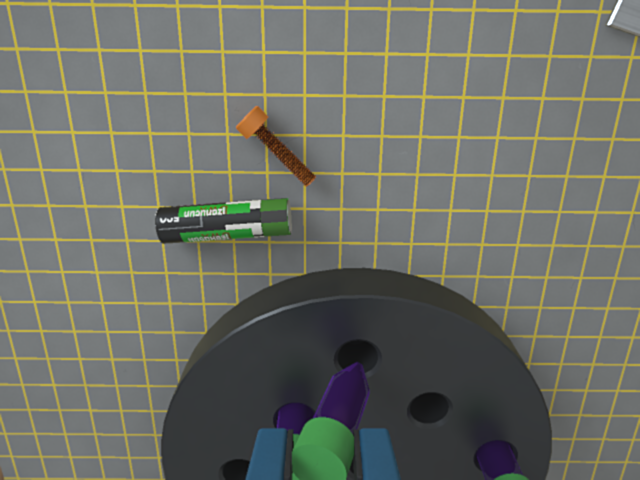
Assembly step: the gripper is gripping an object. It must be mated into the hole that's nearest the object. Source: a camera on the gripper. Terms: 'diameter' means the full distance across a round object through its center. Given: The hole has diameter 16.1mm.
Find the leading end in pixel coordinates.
(358, 366)

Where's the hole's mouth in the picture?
(357, 359)

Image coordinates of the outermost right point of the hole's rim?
(378, 357)

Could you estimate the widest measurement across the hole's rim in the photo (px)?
41

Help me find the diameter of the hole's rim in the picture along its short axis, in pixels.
34

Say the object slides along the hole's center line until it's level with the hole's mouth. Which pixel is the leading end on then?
(357, 363)

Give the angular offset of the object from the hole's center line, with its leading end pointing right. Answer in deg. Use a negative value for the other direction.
17.3

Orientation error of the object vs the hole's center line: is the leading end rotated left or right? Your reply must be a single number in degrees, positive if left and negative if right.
-17.3

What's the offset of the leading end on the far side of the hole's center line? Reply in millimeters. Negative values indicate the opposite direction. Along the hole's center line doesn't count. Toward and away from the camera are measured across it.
2

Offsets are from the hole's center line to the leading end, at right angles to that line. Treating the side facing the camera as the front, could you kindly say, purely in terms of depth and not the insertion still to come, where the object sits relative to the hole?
Behind it

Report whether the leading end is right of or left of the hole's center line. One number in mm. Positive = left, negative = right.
0

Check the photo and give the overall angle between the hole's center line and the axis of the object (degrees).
17.3
